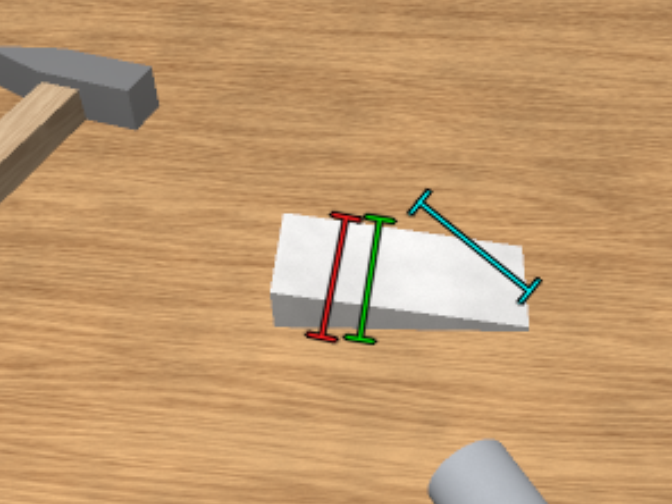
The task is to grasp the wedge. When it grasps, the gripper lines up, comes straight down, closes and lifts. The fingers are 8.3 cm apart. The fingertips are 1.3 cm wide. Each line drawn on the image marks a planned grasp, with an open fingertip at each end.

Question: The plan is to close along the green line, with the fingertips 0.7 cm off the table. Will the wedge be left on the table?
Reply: No.
